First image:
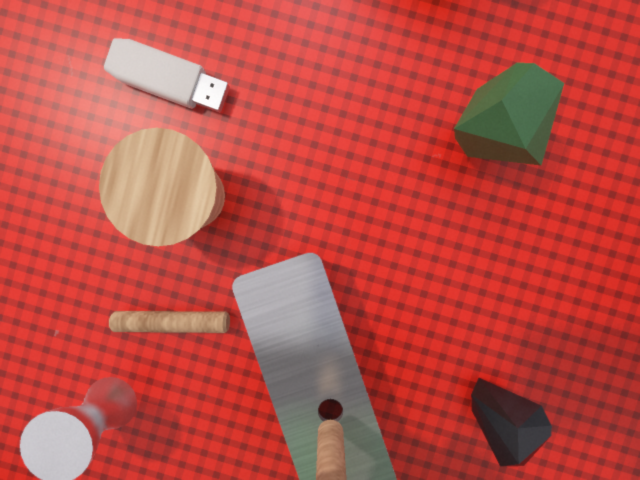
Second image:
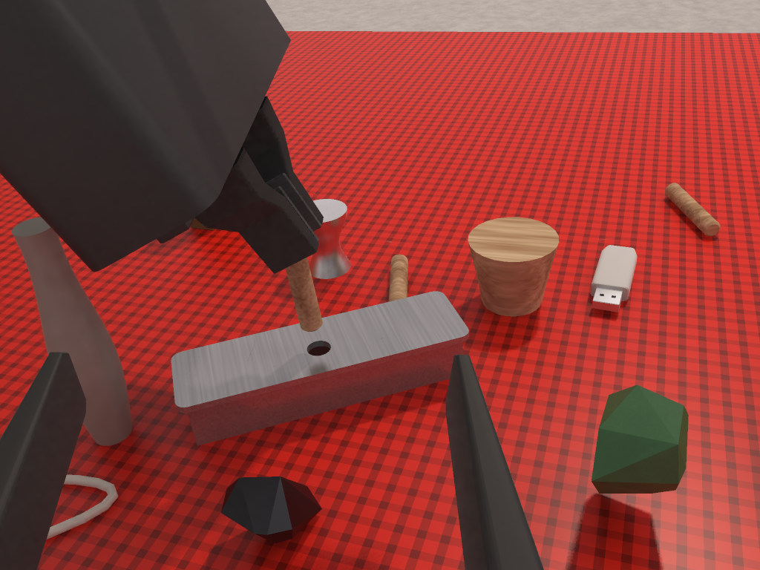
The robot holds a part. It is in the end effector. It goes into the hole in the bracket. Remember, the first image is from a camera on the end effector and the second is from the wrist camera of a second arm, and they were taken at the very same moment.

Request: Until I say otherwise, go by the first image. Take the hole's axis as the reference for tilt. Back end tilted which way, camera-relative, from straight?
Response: Away from the camera.
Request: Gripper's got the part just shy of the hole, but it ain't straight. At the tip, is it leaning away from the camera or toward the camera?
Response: Toward
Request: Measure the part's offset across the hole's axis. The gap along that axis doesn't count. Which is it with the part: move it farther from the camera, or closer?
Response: Move it closer to the camera, 1.3 mm.
